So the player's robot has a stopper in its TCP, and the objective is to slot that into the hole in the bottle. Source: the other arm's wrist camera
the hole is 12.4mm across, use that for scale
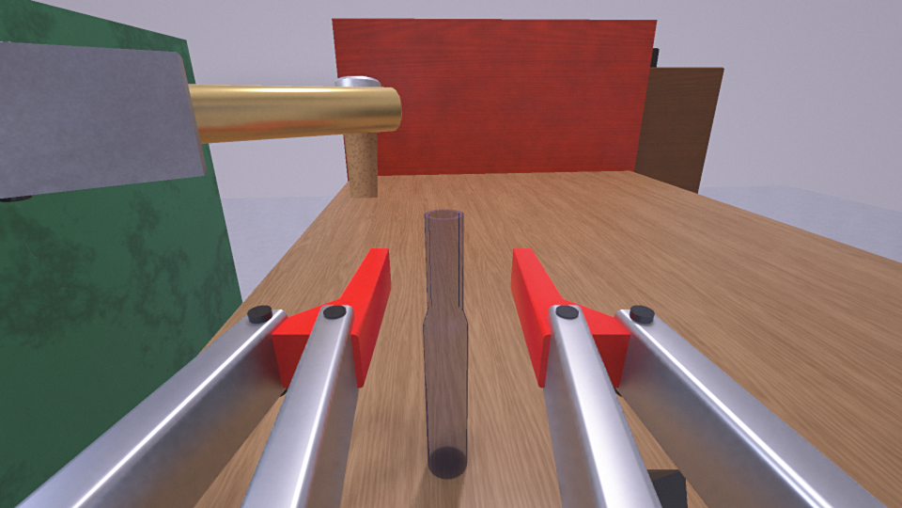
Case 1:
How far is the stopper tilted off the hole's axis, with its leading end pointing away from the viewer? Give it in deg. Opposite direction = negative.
-11
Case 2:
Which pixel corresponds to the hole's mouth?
(444, 214)
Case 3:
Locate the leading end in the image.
(364, 197)
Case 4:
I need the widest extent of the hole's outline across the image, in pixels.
31 px
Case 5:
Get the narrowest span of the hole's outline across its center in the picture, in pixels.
8 px
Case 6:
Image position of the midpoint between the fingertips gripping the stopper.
(371, 109)
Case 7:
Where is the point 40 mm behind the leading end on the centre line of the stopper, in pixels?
(357, 87)
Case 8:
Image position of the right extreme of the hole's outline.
(459, 213)
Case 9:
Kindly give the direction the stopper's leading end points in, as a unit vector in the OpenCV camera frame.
[0.02, 0.98, 0.18]
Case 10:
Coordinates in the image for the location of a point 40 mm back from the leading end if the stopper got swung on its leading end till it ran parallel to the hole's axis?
(354, 84)
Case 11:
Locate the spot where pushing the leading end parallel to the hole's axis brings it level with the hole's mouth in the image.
(366, 218)
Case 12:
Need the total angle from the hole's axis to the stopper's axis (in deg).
11°
